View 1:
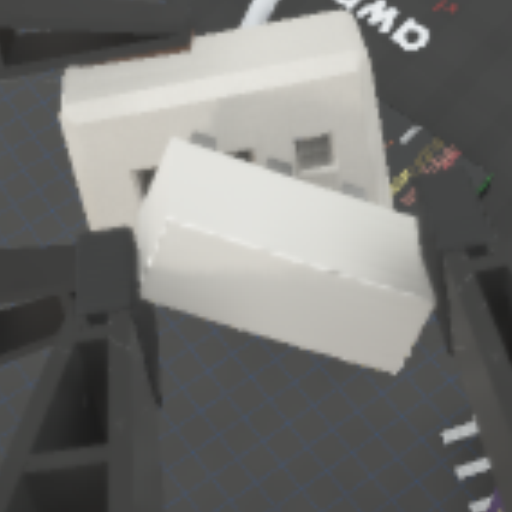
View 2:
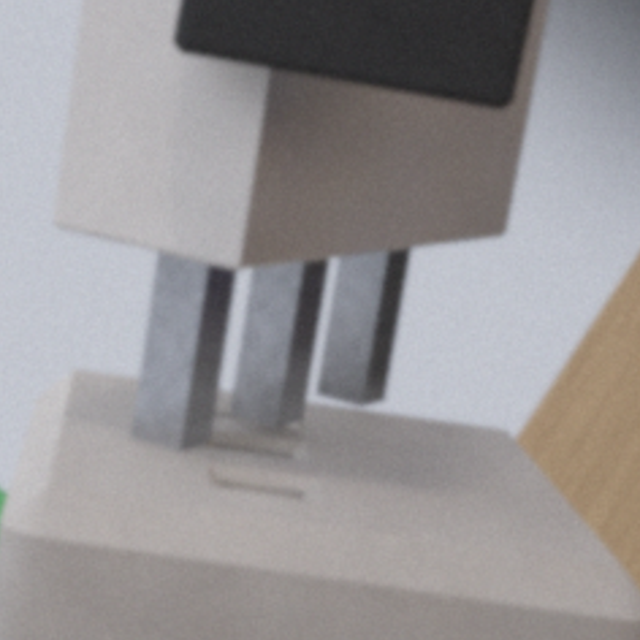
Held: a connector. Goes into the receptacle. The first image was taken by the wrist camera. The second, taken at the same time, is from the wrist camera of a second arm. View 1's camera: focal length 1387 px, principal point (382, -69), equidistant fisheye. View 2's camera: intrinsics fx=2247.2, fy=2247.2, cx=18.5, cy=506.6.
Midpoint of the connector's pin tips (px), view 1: (275, 170)
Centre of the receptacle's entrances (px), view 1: (235, 170)
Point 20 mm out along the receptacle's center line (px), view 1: (245, 243)
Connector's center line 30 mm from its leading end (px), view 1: (285, 286)
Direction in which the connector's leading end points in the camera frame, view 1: [-0.11, -0.35, 0.93]
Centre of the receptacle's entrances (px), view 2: (256, 444)
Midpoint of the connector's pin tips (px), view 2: (266, 417)
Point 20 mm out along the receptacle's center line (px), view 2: (306, 130)
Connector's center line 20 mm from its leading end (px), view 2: (315, 115)
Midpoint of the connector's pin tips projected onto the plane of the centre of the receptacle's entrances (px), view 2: (264, 429)
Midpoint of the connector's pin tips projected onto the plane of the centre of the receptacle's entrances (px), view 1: (275, 167)

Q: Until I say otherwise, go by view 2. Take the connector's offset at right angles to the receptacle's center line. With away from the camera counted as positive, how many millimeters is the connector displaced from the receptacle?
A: 6 mm

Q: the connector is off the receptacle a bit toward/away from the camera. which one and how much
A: away, 6 mm

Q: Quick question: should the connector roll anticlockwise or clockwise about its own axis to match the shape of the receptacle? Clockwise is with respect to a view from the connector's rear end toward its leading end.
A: Anticlockwise

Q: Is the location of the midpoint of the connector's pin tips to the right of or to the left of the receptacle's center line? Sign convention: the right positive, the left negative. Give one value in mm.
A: 0

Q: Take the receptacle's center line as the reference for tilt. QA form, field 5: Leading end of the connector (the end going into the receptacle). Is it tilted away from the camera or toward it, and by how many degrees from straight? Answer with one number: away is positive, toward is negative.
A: 3°

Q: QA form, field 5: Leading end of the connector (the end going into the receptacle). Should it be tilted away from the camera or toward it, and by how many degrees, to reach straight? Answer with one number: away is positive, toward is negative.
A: -3°

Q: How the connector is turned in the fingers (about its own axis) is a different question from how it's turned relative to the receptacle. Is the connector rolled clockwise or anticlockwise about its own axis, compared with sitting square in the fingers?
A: Clockwise

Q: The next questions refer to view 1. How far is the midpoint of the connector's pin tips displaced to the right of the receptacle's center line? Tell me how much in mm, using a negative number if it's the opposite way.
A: 6
